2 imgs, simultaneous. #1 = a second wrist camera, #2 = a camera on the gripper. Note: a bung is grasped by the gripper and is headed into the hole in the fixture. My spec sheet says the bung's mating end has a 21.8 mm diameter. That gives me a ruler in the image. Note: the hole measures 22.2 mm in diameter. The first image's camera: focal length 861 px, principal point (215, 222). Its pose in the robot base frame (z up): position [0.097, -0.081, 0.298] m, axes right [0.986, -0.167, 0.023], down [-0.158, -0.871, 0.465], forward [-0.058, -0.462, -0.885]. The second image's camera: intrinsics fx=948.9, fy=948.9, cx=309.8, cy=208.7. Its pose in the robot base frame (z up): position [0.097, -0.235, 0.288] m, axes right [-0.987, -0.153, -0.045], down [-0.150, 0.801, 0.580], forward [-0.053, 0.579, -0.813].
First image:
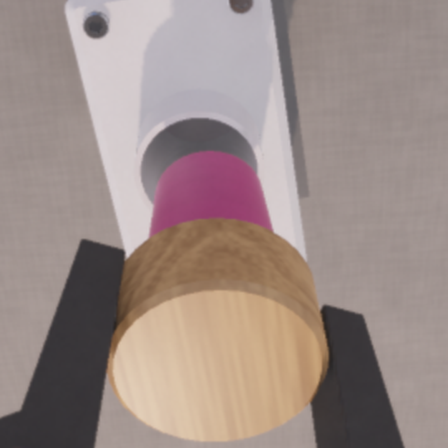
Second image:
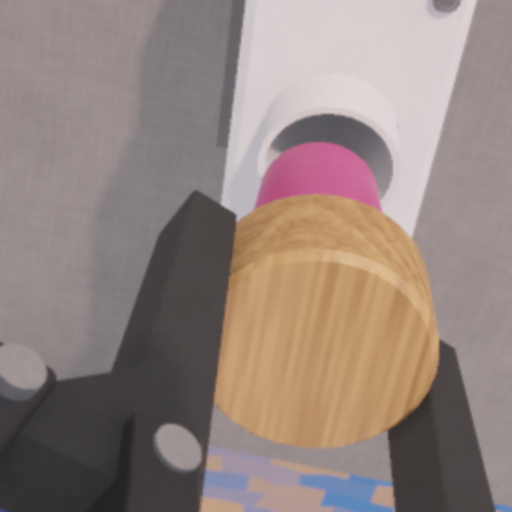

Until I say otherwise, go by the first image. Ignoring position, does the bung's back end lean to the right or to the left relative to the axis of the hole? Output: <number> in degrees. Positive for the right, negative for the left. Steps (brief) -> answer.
Leading end at (209, 198)
30 mm back along its center line: (214, 308)
If it were straight, that would be at (212, 288)
The difference has a component of 1.7 px to the right
At about 6.76 px/mm, that's 1.7 / 6.76 = 0.3 mm
Its back end leans asin(0.3 / 30) = 1° that way, so its leading end points to the left
So: 1
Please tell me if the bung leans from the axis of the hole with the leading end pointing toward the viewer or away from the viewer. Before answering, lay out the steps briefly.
If it were straight, the bung would be seen about 26° from end-on
It's seen about 33° from end-on
Its back end leans 33 - 26 = 7° away from the viewer, so its leading end points toward the viewer
So: Toward
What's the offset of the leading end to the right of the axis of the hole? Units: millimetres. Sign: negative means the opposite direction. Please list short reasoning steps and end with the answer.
Leading end at (209, 198), hole at (199, 173)
Gap along the axis ≈ 9.7 mm
Pushed straight in, it lands at (208, 175)
Its miss has a component of 9.0 px to the right
Scale that way ≈ 5.33 px/mm
Offset = 9.0 / 5.33 = 1.7 mm
So: 1.7
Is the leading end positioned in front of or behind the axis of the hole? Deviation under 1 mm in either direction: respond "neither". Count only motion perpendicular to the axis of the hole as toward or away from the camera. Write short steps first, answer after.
The first image: leading end at (209, 198), hole at (199, 173)
The second image: leading end at (318, 196), hole at (328, 169)
Let g be the gap along the axis, d the offset away from the first image's camera, and s the offset to the right in the first image
s ≈ 1.7 mm
In the first image it looks 4.5 mm out along the axis: 0.41 g + 0.91 d - 0.01 s = 4.5
In the second image it looks 4.5 mm out along the axis: 0.55 g - 0.81 d - 0.22 s = 4.5
Solving: g = 9.7 mm, d = 0.6 mm
So: neither
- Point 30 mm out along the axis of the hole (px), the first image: (200, 252)
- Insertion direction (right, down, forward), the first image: [-0.02, -0.47, 0.88]
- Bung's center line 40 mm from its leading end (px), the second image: (315, 344)
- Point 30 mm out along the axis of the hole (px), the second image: (322, 281)
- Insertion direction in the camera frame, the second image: [0.04, -0.58, 0.81]
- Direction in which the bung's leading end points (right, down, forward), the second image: [0.01, -0.48, 0.88]
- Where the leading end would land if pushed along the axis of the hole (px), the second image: (320, 164)
